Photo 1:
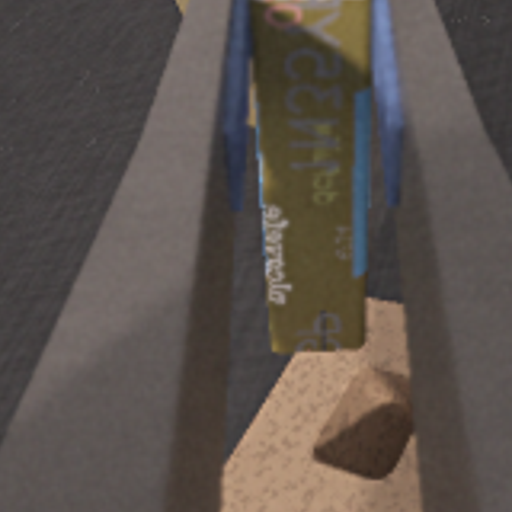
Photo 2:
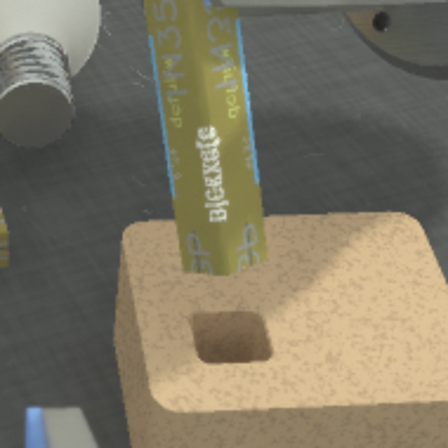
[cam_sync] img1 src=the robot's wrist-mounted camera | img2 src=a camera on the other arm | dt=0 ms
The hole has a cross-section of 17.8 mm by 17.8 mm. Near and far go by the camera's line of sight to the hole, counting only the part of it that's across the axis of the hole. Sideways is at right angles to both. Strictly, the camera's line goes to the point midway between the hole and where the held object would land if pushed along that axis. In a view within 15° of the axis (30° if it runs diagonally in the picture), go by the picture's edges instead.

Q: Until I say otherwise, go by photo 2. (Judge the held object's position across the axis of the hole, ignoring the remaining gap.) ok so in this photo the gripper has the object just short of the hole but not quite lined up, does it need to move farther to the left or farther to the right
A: farther to the right

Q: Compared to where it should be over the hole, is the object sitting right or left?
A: left

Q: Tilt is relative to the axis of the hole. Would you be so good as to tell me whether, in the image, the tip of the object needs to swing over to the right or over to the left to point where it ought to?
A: It needs to swing 17° over to the left.

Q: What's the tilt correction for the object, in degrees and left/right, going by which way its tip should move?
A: 17° left

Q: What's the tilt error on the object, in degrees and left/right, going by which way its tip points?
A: 17° right

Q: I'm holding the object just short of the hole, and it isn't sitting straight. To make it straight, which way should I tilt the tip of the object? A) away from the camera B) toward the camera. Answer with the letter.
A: A
